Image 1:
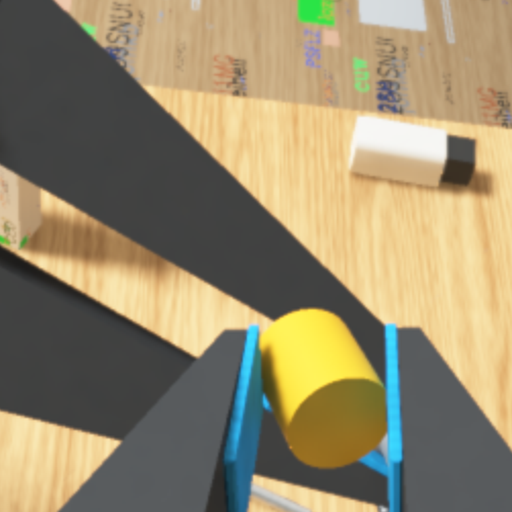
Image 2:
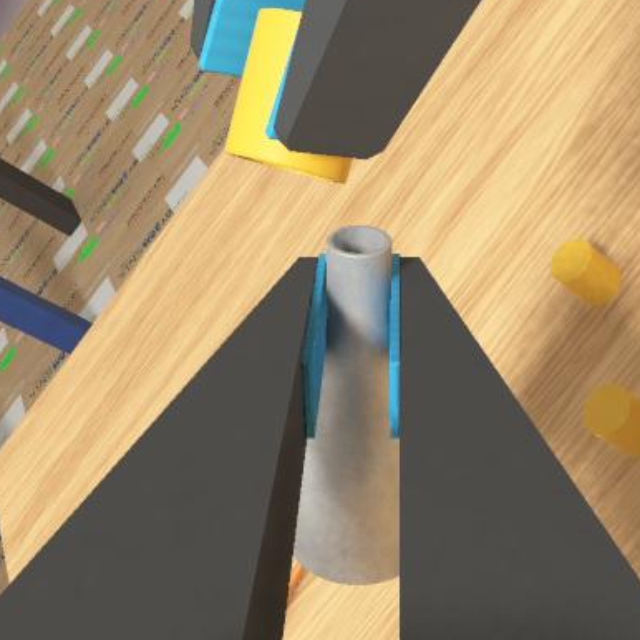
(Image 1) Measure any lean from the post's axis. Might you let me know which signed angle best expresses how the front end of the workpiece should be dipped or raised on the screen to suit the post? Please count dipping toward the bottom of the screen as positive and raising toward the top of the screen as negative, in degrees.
+26°
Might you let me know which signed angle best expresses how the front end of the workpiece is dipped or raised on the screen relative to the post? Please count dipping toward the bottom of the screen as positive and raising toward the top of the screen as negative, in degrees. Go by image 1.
-26°
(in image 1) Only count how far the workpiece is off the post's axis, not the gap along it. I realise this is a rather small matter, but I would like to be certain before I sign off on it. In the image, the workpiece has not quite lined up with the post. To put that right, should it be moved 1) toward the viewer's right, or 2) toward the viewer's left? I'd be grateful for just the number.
1
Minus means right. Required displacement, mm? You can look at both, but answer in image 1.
-22.6 mm
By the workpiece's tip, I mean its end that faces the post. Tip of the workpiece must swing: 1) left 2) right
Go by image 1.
2
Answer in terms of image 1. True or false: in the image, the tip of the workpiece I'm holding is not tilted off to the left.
False
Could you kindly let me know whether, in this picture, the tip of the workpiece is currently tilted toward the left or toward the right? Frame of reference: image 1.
The tip is tilted toward the left.
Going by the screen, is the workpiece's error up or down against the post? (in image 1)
The error is up on the screen.
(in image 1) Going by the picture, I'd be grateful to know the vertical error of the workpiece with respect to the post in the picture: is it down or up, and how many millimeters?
Up, 23.8 mm
